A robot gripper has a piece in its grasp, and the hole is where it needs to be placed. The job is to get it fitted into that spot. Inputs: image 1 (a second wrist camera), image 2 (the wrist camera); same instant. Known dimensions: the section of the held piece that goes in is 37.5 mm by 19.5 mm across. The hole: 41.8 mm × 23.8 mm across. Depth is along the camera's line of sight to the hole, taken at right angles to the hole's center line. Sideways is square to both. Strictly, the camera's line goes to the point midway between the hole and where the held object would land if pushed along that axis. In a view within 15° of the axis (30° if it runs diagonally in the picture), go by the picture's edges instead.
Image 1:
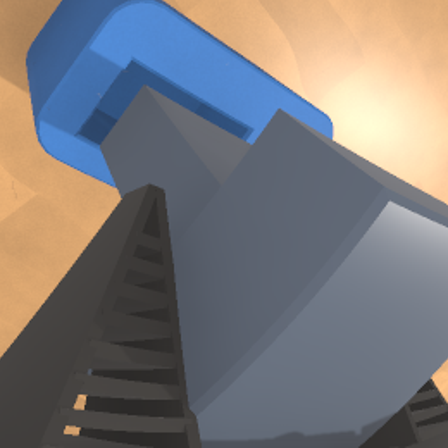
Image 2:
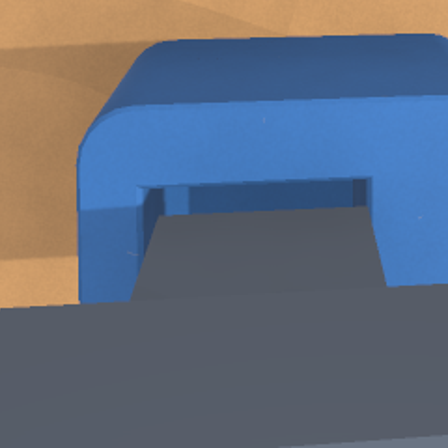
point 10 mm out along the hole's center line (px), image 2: [254, 278]
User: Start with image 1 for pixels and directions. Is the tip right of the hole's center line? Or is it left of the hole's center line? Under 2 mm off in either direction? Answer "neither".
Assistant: neither
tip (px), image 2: [265, 263]
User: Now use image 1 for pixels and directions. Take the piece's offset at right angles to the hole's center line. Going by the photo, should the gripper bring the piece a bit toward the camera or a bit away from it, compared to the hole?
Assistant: A bit toward the camera, 1.6 mm.
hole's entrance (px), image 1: [169, 134]
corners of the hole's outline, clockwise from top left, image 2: [141, 191], [367, 181], [367, 303], [143, 317]
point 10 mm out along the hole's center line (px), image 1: [182, 153]
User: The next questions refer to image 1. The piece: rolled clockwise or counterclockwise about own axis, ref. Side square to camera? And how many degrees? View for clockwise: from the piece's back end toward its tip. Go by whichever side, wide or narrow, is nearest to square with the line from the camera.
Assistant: counterclockwise, 23°
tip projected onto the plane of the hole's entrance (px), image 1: [173, 138]
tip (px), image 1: [180, 147]
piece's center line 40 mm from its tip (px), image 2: [257, 427]
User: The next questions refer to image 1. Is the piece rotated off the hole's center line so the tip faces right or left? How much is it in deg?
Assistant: 0°
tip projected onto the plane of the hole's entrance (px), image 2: [265, 249]
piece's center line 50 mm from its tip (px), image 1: [275, 270]
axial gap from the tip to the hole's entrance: 5.0 mm
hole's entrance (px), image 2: [256, 248]
